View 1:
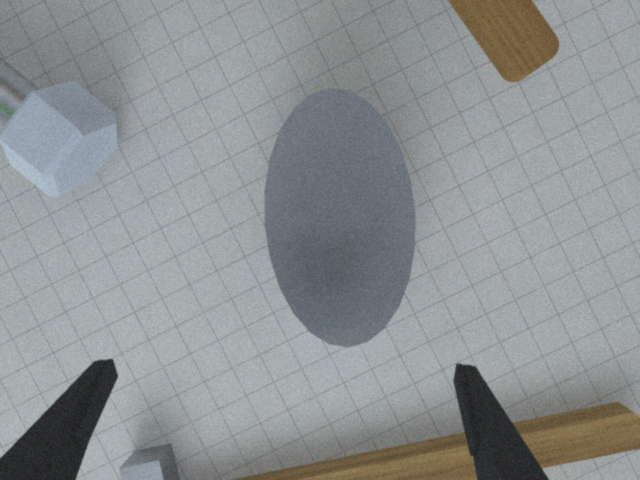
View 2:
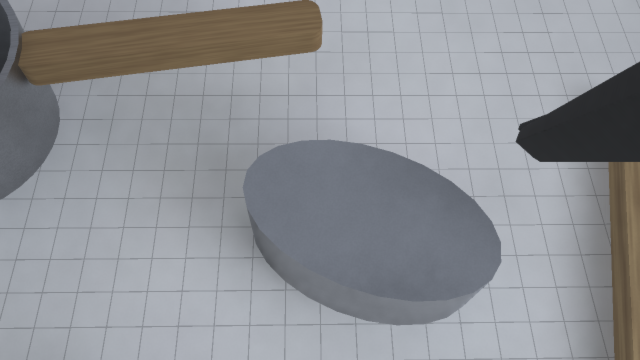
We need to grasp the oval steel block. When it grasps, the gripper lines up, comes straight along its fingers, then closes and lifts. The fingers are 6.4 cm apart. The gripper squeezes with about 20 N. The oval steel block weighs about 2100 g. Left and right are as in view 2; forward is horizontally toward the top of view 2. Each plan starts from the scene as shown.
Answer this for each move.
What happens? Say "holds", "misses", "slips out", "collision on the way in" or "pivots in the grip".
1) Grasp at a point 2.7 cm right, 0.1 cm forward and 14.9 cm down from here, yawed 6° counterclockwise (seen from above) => slips out
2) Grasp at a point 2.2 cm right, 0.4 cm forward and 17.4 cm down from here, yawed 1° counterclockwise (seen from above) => slips out
